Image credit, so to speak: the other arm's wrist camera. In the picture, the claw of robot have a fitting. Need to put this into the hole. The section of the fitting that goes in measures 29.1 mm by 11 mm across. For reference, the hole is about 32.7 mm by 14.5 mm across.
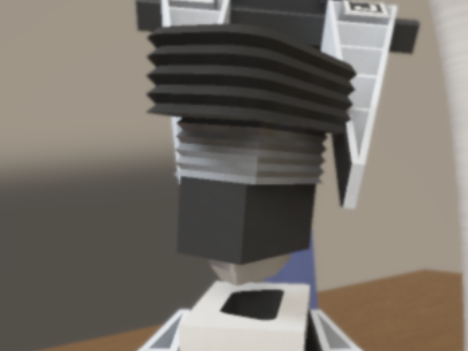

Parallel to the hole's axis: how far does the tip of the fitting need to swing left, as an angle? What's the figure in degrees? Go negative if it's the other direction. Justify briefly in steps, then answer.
Tip at [245, 277]
50 mm back along its center line: [262, 68]
If it were straight, that would be at [247, 68]
The difference has a component of 14.5 px right
At about 4.27 px/mm, that's 14.5 / 4.27 = 3.4 mm
Its tail end leans asin(3.4 / 50) = 4° that way, so its tip points left
Answer: -4
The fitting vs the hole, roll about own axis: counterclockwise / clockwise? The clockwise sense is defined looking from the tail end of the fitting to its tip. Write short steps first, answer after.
Across its tip, its midline runs from [234, 275] to [258, 280]
Matched to the hole, that would run from [231, 276] to [259, 279]
So it's rolled about 24° clockwise
Answer: Clockwise
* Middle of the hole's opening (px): [253, 302]
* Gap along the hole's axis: 6.0 mm
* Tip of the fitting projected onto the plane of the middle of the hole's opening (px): [245, 299]
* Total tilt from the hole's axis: 4°
